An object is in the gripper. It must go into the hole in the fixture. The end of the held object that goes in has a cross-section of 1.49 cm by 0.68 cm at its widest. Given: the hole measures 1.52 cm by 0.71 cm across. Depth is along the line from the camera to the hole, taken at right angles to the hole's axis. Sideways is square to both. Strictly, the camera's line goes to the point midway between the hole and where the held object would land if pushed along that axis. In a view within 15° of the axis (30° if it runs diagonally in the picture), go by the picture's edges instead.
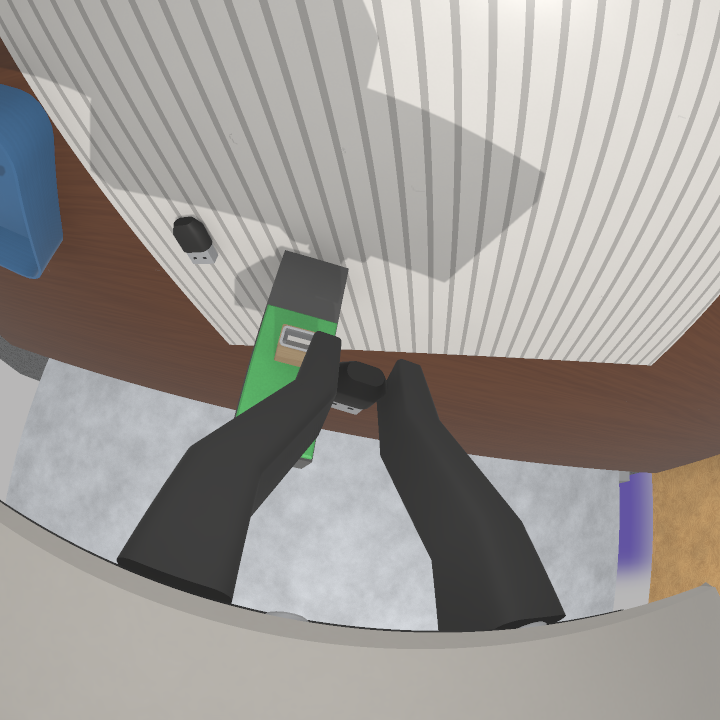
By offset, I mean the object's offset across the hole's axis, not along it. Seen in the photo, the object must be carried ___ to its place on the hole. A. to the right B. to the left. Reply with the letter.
B
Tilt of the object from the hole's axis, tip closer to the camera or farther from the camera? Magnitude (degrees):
0°
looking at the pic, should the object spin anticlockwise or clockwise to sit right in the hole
anticlockwise
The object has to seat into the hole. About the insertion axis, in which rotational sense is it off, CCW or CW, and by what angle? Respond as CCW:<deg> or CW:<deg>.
CW:4
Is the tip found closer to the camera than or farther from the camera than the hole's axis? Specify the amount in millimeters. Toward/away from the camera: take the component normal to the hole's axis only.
Closer, 14.5 mm
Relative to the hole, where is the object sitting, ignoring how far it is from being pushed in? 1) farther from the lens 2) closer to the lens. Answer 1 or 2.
2
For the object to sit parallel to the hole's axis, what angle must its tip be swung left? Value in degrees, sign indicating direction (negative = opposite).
0
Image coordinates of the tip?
(340, 401)
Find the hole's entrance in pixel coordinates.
(302, 340)
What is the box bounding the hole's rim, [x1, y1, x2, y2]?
[281, 327, 322, 352]
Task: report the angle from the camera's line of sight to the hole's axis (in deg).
27°
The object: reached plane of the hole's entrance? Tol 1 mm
Yes
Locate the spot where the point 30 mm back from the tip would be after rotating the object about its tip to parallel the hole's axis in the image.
(365, 374)
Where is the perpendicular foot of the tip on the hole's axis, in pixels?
(302, 340)
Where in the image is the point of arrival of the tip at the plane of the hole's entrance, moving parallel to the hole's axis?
(340, 401)
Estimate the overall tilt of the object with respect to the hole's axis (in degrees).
0°
